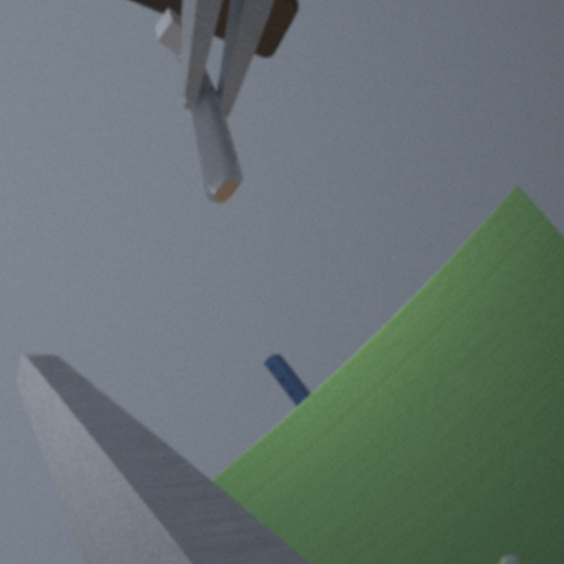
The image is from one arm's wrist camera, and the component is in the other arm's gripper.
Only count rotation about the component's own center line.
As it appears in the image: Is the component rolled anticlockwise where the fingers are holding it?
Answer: no
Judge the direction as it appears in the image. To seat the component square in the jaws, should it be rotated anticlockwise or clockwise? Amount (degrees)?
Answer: 13° anticlockwise
